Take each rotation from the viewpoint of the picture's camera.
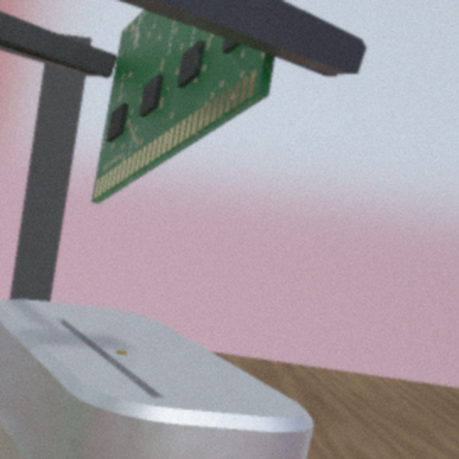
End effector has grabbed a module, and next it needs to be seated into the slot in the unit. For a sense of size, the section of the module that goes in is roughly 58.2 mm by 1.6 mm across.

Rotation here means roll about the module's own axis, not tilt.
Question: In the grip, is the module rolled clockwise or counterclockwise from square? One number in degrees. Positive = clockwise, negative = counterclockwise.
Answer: -11.0
